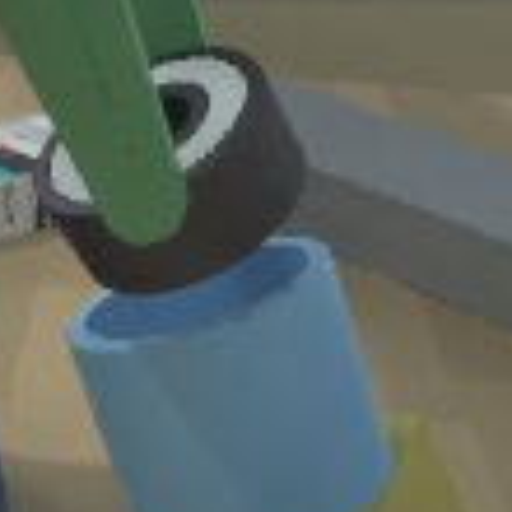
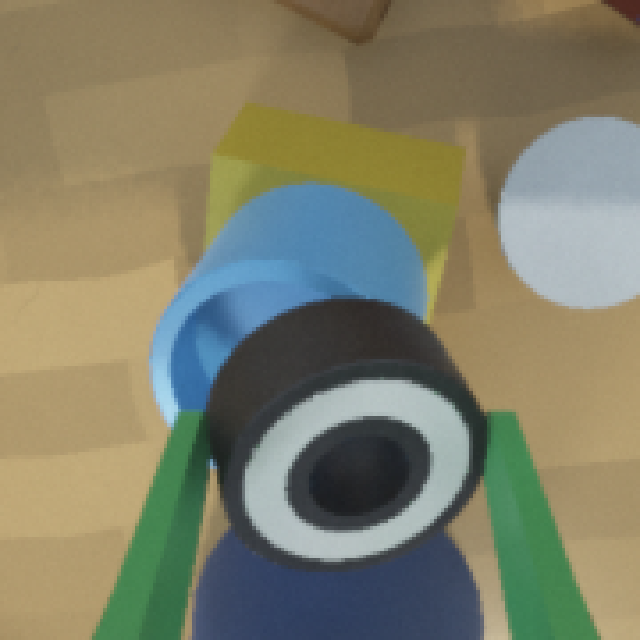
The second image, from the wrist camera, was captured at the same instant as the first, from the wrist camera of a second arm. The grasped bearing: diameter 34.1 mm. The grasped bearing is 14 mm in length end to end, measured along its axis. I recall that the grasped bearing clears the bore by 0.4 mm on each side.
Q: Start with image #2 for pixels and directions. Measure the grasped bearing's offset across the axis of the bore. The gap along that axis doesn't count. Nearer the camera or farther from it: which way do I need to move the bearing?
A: Farther from it.
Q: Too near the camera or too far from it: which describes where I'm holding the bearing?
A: Too near the camera.
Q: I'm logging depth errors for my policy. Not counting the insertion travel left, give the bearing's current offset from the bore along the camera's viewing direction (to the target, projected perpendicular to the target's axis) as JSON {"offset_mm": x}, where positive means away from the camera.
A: {"offset_mm": -9}
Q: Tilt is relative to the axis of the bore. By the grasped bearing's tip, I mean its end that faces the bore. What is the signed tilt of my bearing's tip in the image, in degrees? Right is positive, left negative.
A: -23°
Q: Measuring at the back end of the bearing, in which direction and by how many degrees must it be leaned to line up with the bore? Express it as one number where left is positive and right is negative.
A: +23°
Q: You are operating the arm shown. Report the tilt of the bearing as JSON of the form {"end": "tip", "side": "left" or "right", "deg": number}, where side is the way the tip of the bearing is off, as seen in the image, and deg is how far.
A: {"end": "tip", "side": "left", "deg": 23}
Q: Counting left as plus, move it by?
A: 8 mm
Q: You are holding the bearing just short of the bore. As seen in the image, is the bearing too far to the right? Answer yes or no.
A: Yes
